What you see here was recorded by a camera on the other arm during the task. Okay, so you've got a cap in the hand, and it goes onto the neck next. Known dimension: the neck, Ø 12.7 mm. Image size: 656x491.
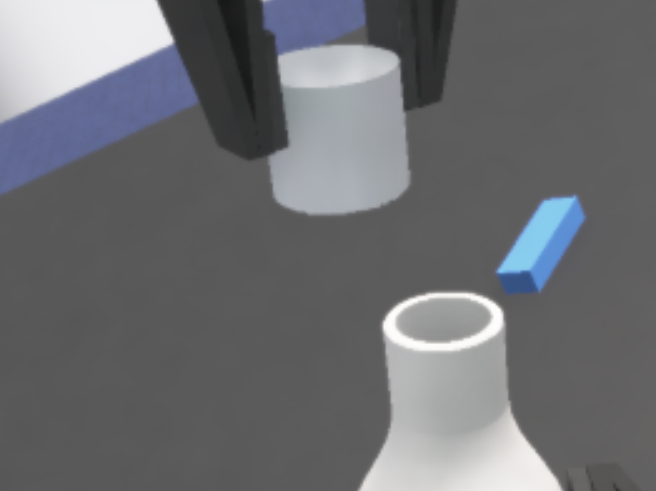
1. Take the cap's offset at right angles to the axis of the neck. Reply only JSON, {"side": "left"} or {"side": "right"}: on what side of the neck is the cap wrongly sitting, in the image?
{"side": "left"}

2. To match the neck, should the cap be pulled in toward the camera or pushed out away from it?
Pulled in

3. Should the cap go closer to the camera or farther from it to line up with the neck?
Closer

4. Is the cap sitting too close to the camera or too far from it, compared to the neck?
Too far
